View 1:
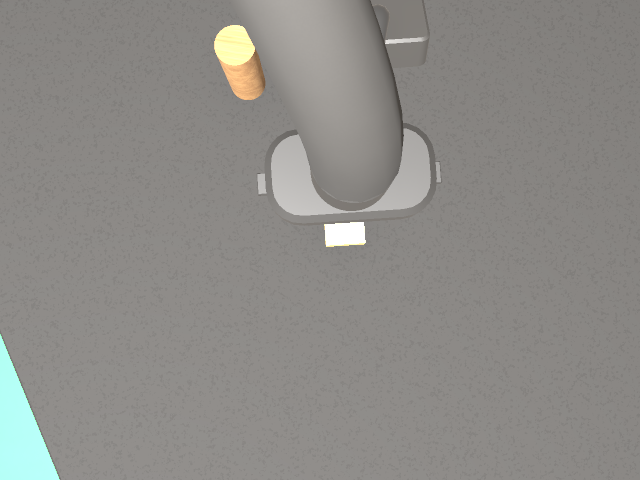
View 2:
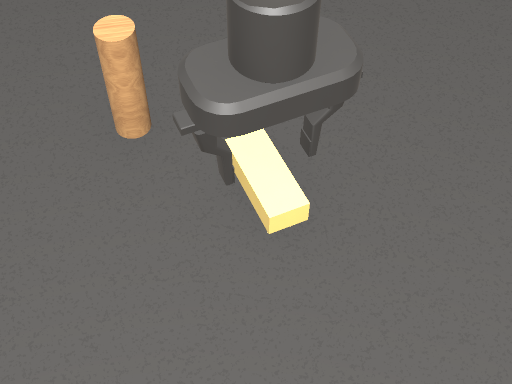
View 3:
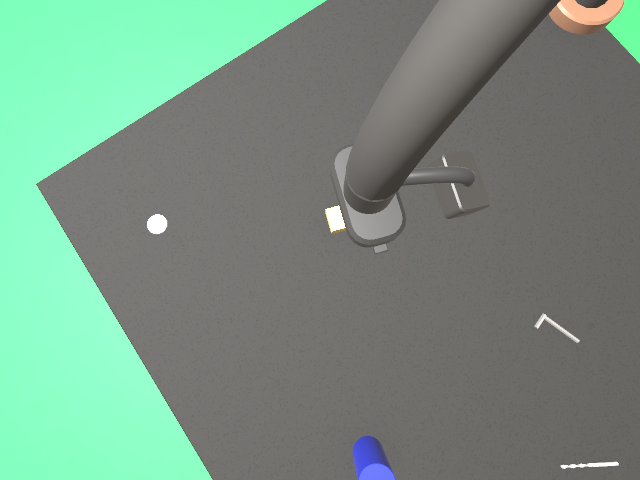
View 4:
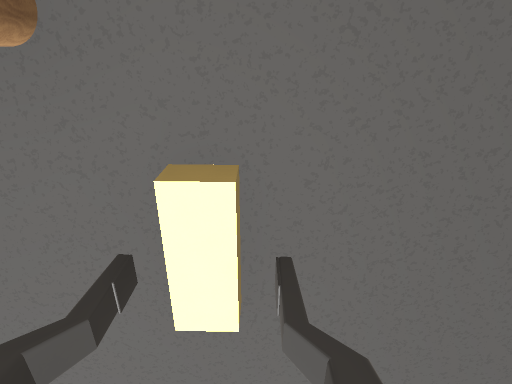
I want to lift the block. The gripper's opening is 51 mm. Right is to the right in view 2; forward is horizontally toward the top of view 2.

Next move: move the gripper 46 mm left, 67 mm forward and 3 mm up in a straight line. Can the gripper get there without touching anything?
No.
